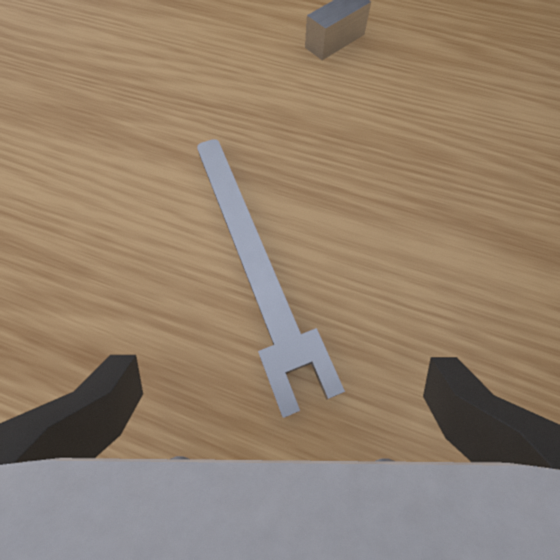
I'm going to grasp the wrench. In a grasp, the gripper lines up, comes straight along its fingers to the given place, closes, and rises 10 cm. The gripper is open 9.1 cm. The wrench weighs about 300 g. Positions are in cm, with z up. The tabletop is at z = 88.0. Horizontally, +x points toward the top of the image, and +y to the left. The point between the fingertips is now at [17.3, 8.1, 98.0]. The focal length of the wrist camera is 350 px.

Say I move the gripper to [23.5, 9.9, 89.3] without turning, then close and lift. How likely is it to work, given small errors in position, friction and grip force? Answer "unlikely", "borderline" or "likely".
borderline

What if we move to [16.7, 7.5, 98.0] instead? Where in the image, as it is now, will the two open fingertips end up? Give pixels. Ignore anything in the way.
[157, 393] and [450, 396]

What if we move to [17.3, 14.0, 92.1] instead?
[62, 391] and [254, 393]

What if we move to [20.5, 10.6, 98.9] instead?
[70, 270] and [345, 271]

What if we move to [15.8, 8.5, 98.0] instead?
[122, 425] and [424, 428]
